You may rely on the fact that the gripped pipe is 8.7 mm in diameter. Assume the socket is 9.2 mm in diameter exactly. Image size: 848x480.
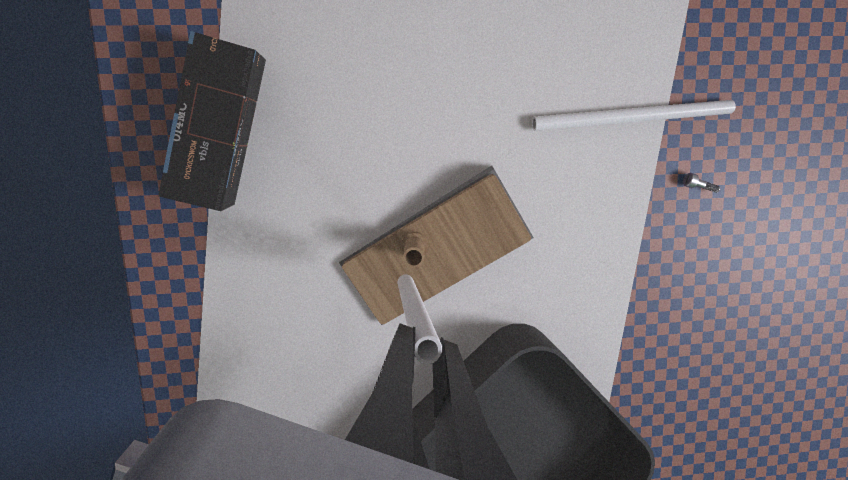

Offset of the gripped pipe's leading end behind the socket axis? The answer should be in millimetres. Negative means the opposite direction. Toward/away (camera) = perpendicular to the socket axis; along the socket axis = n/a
11.3
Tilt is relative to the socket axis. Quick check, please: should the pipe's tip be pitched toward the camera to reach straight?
Yes
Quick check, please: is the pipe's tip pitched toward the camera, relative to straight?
No
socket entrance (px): (413, 257)
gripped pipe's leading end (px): (405, 282)
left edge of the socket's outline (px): (405, 256)
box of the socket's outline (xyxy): [405, 249, 421, 265]
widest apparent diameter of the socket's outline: 16 px
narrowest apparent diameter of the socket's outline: 16 px
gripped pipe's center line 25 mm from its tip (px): (408, 290)
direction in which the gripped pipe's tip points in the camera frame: [-0.08, -0.07, 0.99]
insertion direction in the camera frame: [0.00, -0.25, 0.97]
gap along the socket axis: 10.4 mm
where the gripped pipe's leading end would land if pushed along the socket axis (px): (406, 276)
